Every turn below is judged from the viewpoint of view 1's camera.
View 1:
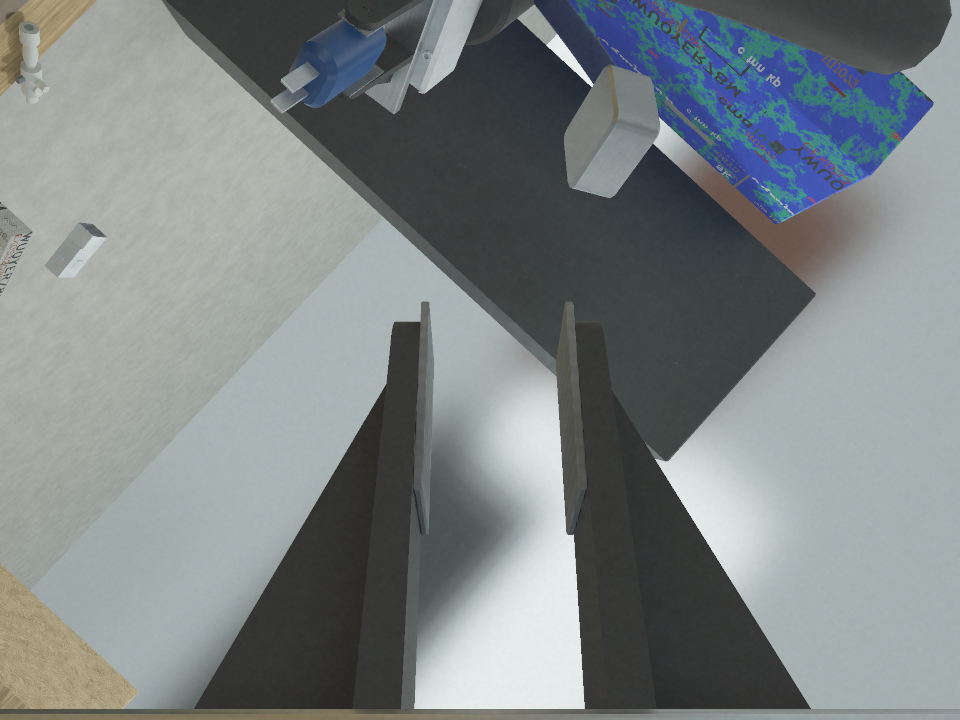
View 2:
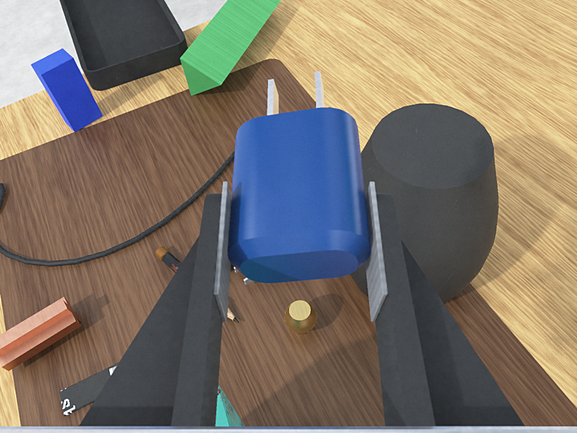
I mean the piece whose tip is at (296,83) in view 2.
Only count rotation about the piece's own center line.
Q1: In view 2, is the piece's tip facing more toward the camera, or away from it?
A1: Away
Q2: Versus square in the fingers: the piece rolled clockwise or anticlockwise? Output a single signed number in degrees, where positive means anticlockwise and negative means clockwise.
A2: -12
